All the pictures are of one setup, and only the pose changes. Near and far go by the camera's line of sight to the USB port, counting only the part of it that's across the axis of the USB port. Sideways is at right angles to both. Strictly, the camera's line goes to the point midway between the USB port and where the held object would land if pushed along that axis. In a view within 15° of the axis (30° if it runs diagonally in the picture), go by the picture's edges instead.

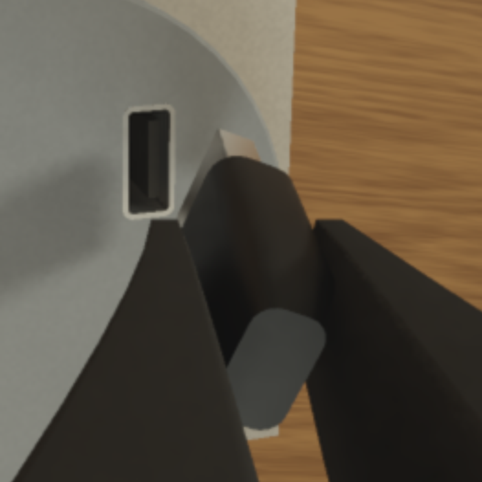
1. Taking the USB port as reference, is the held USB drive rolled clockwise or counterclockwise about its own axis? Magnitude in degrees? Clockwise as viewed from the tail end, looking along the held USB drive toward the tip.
21.0 degrees clockwise
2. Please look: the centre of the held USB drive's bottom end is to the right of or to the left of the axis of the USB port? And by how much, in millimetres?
5.4 mm right
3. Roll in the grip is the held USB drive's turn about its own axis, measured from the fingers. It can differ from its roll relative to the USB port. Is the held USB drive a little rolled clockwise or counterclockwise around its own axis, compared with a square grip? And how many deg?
21.0 degrees clockwise
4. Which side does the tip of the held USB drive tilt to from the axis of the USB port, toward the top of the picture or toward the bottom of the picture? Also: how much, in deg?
6.0 degrees up
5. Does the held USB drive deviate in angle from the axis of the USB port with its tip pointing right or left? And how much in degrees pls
14.3 degrees right
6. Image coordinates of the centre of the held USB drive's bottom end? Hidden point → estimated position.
(214, 179)
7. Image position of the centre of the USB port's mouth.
(148, 162)
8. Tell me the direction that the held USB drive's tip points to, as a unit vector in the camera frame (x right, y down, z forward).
[0.00, -0.36, 0.93]

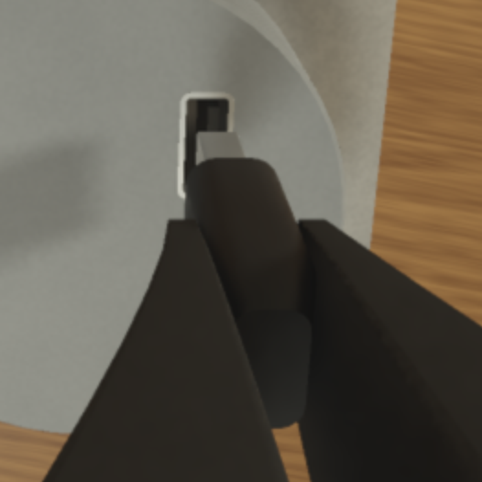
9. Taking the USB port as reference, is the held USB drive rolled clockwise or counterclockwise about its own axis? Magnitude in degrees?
0.0 degrees
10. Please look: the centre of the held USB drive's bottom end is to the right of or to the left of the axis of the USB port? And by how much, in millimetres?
0.0 mm
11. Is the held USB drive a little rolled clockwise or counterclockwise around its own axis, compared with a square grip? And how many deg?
0.0 degrees
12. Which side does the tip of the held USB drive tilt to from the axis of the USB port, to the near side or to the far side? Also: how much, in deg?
0.0 degrees
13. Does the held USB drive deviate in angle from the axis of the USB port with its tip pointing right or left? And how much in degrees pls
0.0 degrees
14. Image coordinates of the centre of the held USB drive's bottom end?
(215, 179)
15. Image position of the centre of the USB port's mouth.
(205, 146)
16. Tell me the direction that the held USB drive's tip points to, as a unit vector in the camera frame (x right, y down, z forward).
[0.00, -0.36, 0.93]

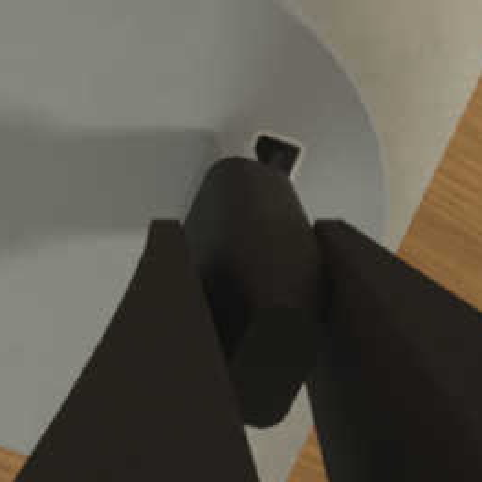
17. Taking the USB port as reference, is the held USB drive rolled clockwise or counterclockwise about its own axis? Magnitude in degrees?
1.0 degrees clockwise
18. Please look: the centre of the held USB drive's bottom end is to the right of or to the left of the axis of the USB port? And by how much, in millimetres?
4.5 mm left
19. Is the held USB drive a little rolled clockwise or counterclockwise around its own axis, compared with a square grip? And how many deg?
20.4 degrees clockwise
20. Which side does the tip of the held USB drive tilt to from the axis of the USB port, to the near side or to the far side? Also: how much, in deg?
1.6 degrees to the near side
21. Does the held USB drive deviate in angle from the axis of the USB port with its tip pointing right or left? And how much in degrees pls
1.5 degrees right
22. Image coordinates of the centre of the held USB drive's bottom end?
(213, 182)
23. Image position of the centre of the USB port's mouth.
(259, 189)
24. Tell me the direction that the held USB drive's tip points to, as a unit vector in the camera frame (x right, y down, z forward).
[0.00, -0.35, 0.94]

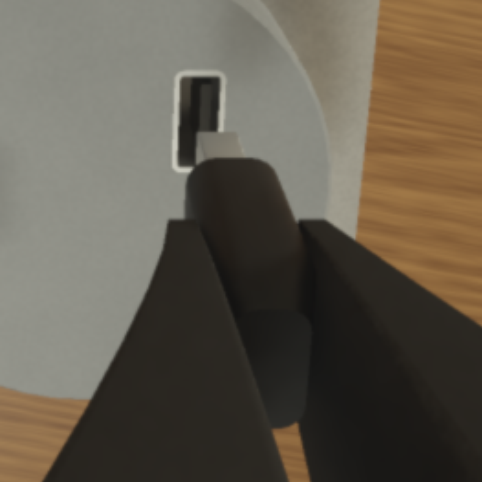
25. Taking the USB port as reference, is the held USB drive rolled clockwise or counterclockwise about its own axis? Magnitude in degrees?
0.0 degrees
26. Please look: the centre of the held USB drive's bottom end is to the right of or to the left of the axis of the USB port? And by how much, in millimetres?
0.0 mm
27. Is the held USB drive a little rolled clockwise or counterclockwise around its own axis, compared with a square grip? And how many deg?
0.0 degrees
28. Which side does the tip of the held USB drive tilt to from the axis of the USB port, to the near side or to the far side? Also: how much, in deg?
0.0 degrees
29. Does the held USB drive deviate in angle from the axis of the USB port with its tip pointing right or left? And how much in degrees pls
0.0 degrees
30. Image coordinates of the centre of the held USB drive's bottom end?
(214, 179)
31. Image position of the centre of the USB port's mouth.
(198, 122)
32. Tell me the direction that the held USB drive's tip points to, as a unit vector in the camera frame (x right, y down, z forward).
[0.00, -0.36, 0.93]

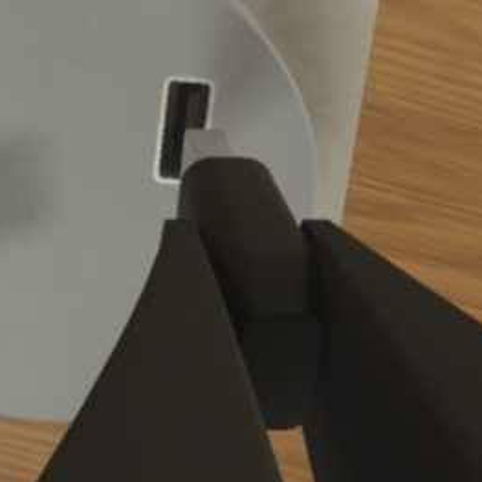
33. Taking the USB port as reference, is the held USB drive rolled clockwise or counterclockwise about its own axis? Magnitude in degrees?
2.0 degrees counterclockwise
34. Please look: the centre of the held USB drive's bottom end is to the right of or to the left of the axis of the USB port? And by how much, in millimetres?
0.1 mm right
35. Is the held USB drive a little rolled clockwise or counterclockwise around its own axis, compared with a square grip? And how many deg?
3.1 degrees clockwise
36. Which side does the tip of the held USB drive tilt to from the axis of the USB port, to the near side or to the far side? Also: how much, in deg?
5.7 degrees to the near side
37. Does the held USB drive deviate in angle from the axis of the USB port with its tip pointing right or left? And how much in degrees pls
1.8 degrees left
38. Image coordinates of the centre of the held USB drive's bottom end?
(199, 177)
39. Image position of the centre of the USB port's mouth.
(184, 131)
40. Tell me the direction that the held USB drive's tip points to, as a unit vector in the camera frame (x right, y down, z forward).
[-0.07, -0.38, 0.92]

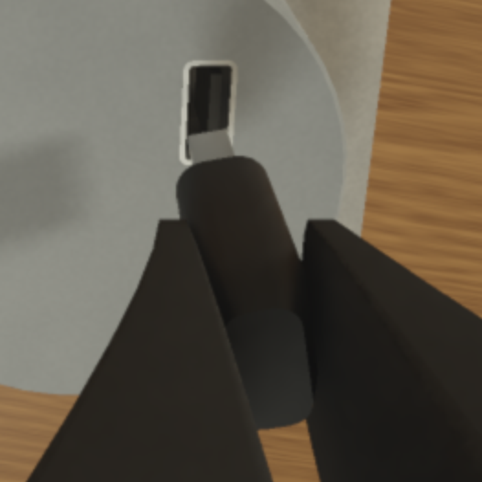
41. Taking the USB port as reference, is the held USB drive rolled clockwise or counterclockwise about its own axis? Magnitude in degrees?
10.8 degrees counterclockwise
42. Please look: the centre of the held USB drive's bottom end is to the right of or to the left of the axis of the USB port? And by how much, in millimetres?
1.7 mm left
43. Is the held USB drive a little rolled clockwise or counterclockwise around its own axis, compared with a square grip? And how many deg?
10.8 degrees counterclockwise
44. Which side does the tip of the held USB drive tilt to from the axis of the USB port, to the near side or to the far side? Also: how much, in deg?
4.3 degrees to the far side
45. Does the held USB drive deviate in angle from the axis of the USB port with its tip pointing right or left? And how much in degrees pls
0.7 degrees right
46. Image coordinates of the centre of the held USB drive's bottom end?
(214, 179)
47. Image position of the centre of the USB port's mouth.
(208, 113)
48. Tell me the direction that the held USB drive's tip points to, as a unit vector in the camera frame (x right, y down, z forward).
[0.00, -0.36, 0.93]

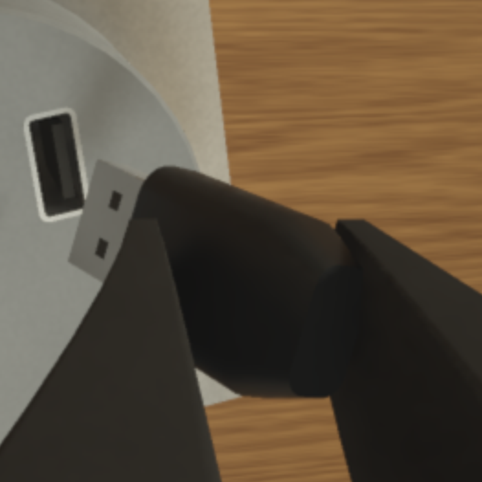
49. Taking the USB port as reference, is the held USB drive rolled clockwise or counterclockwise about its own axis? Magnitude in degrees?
29.5 degrees clockwise
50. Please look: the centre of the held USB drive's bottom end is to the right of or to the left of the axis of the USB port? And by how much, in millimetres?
1.1 mm right
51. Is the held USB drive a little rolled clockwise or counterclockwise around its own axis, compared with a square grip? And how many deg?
18.4 degrees clockwise
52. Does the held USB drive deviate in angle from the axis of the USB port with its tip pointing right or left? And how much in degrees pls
18.1 degrees left
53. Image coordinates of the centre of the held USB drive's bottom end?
(97, 213)
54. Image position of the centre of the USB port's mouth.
(57, 165)
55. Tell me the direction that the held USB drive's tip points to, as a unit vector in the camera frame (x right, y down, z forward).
[-0.50, -0.19, 0.84]

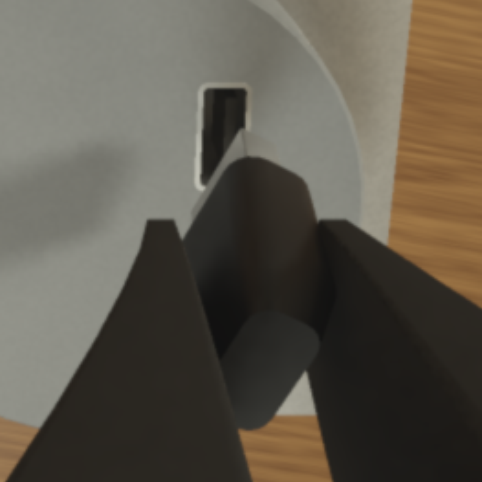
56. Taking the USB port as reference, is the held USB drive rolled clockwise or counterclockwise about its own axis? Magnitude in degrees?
25.9 degrees clockwise
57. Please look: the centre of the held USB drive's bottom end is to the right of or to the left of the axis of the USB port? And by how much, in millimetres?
0.5 mm left
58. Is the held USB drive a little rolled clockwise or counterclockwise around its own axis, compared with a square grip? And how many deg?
25.9 degrees clockwise
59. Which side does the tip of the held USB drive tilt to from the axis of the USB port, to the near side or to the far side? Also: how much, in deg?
0.7 degrees to the near side
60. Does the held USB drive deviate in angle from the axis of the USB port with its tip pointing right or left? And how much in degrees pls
4.9 degrees right
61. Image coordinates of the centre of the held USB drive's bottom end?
(232, 178)
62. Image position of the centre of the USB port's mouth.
(223, 137)
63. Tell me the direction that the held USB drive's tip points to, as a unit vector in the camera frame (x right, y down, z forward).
[0.08, -0.37, 0.93]
